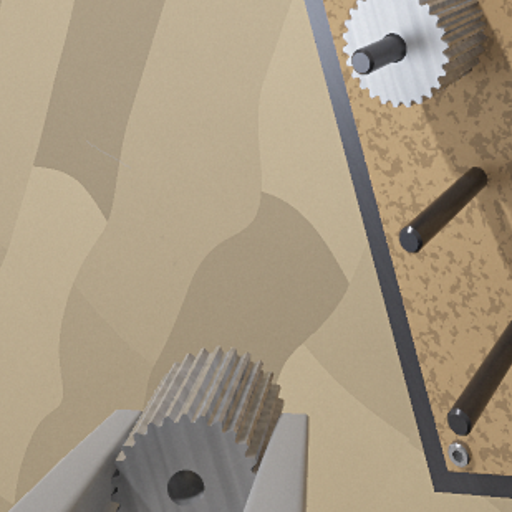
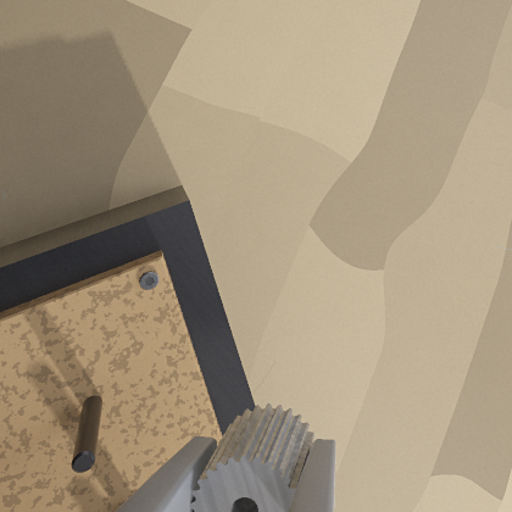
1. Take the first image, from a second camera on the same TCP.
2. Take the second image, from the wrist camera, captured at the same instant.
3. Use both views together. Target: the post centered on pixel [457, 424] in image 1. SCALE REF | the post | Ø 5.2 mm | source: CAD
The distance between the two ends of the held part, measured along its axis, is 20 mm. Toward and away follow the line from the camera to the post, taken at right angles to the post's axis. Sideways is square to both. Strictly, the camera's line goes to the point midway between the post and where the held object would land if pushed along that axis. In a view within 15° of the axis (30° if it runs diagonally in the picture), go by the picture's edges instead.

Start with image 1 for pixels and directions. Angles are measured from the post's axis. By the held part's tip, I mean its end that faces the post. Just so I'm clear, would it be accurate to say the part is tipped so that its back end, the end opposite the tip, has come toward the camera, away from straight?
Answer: Yes
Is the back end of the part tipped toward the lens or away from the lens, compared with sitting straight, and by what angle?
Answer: Toward the lens, 19.9°
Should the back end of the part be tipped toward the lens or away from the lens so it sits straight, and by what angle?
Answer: Away from the lens, 19.9°
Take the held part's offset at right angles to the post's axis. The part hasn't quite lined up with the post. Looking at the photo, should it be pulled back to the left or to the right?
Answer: It should be pulled back to the right.
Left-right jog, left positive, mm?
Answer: -34.2 mm
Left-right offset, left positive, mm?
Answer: 34.2 mm
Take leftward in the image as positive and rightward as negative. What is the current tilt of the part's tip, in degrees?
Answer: 18.6°
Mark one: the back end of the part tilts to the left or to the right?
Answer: right
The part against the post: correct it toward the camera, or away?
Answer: toward the camera
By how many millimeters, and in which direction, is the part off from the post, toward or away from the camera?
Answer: 25.3 mm away from the camera
